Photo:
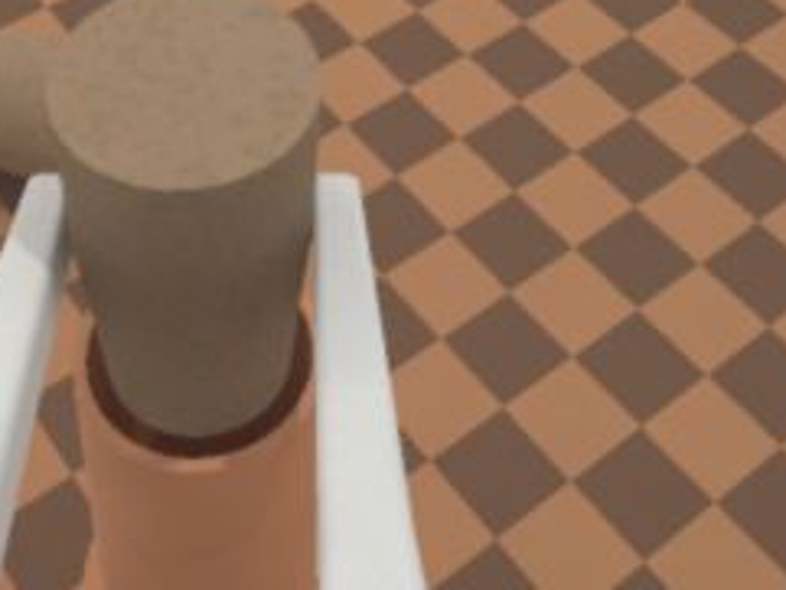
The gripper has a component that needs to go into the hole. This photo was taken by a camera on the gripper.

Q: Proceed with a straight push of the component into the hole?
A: Yes. It's lined up and straight, so push it straight in.
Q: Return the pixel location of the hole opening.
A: (199, 351)
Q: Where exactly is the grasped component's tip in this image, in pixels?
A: (199, 350)
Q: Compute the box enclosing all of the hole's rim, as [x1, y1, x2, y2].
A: [85, 256, 313, 458]
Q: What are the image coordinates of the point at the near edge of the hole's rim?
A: (205, 458)
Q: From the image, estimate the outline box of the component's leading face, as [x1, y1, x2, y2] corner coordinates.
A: [107, 273, 291, 436]
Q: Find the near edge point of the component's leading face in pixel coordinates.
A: (204, 435)
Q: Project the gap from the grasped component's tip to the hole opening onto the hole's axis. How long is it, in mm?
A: 0 mm
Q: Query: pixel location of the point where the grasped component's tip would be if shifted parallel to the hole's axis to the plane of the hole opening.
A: (199, 351)
